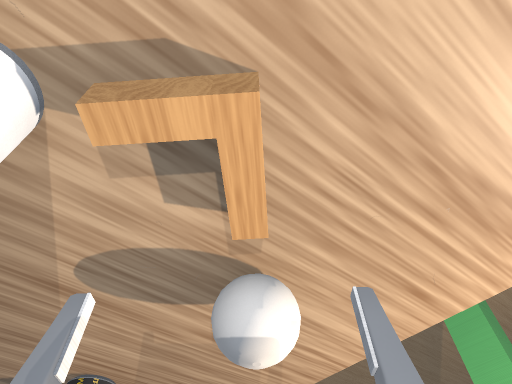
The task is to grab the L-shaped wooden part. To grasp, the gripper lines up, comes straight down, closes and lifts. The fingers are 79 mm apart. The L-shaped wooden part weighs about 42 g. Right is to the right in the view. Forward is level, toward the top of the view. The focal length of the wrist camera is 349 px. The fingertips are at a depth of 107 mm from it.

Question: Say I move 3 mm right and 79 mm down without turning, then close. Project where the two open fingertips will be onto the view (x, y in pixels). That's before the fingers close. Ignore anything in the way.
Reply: [157, 155] and [321, 151]

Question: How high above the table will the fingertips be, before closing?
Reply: 20 mm

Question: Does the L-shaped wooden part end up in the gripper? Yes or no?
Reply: Yes

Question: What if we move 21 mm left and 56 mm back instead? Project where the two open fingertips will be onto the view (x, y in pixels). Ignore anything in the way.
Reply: [82, 378] and [277, 373]

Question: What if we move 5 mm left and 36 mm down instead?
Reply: [113, 216] and [318, 211]

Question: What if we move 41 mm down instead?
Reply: [129, 208] and [327, 203]

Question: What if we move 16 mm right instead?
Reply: [146, 296] and [404, 290]

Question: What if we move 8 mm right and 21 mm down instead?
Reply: [136, 245] and [359, 239]

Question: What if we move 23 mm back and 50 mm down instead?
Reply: [145, 233] and [318, 229]

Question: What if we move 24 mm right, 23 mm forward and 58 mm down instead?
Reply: [188, 134] and [388, 129]
